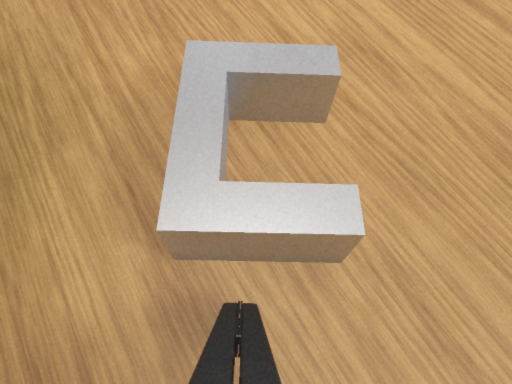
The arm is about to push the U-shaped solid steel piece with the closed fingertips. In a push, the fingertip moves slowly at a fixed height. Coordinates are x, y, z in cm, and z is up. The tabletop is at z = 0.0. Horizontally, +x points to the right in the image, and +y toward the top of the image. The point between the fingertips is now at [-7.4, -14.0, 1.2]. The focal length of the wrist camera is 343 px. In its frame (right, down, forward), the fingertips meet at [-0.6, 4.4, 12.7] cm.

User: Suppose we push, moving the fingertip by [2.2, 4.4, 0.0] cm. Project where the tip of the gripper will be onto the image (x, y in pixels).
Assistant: [292, 205]

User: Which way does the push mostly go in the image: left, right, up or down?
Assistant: up

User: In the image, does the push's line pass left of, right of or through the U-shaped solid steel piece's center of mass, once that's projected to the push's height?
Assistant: Right of it

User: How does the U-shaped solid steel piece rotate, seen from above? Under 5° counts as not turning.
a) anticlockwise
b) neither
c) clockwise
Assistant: a

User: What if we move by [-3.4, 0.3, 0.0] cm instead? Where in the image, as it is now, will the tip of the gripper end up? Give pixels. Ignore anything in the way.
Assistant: [148, 302]

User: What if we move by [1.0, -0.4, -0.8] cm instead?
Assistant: [266, 325]
